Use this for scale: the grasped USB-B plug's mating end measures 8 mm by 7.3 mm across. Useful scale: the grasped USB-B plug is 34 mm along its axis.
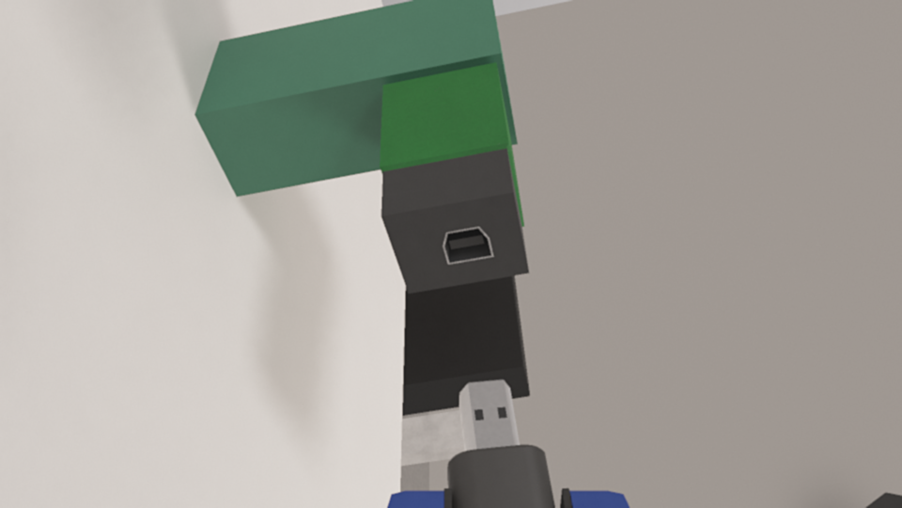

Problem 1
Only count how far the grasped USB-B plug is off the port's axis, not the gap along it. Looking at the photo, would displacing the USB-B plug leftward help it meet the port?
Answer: Yes
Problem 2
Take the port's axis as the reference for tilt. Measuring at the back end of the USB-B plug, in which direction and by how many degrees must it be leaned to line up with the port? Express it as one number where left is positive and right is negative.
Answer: +3°
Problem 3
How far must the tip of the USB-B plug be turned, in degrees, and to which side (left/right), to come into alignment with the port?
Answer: 3 degrees, right
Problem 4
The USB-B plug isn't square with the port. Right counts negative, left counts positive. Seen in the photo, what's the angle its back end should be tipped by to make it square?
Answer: 3°
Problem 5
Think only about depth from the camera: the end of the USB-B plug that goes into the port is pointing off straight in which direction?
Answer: Toward the camera
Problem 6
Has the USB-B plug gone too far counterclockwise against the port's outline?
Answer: No
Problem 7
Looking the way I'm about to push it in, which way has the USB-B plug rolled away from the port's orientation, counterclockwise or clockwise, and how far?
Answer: Clockwise, 12°.
